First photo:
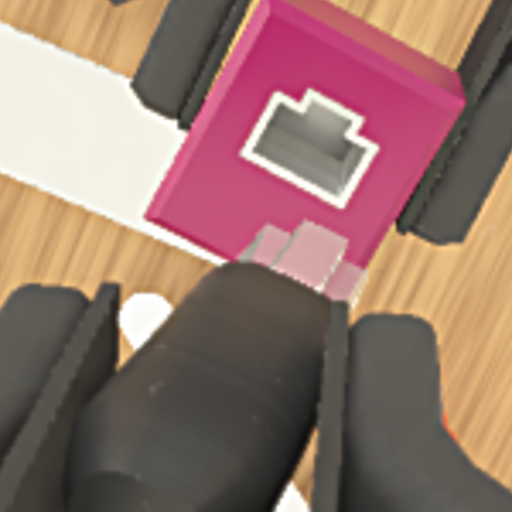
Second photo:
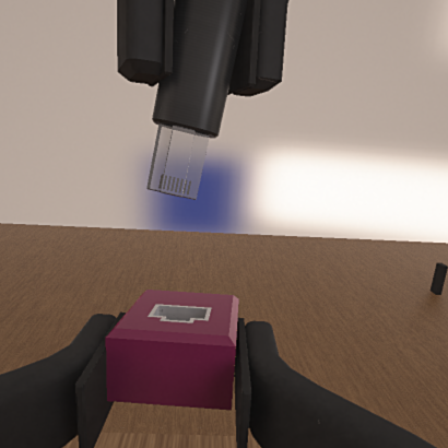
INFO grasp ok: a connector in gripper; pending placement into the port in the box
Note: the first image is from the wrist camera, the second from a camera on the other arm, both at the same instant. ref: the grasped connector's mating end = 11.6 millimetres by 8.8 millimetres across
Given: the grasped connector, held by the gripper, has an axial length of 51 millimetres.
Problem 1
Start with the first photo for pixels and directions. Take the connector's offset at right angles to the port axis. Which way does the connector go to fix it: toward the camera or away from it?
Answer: Toward the camera, 4.5 mm.
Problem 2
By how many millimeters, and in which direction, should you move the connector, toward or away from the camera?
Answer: 4.5 mm toward the camera
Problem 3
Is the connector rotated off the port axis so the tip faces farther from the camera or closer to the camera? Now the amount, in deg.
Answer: farther, 1°
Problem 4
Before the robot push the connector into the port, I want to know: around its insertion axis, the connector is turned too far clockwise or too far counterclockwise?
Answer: Too far counterclockwise
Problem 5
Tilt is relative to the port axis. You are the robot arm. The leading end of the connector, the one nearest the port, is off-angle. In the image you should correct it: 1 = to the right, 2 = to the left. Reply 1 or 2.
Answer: 2
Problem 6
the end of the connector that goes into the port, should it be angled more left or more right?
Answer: left
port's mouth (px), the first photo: (309, 150)
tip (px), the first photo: (307, 274)
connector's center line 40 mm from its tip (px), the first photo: (185, 455)
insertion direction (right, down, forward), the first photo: [-0.01, -0.28, 0.96]
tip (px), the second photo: (172, 194)
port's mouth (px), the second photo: (180, 312)
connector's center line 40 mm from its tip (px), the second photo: (208, 15)
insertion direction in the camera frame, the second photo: [-0.05, 0.97, 0.22]
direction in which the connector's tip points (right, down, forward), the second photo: [-0.22, 0.96, 0.18]
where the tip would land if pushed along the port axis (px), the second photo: (169, 306)
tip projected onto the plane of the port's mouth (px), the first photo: (320, 188)
